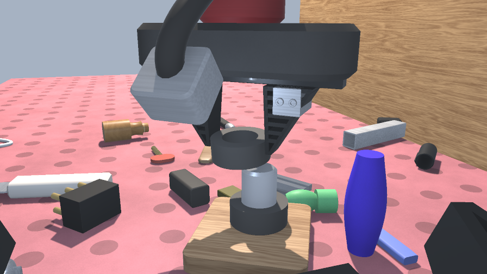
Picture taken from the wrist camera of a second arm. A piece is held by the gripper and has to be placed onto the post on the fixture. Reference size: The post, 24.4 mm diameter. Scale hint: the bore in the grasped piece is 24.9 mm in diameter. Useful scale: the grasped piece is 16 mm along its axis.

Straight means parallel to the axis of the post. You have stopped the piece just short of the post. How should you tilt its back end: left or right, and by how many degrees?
Right, 3°

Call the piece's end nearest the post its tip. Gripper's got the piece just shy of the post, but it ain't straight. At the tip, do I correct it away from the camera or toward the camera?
Toward

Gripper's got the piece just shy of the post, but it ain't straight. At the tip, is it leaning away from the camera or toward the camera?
Away

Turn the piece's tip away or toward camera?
toward

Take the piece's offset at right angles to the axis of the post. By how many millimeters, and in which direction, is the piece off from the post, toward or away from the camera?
6.9 mm away from the camera

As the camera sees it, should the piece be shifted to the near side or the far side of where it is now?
the near side

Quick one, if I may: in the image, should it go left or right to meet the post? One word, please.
right
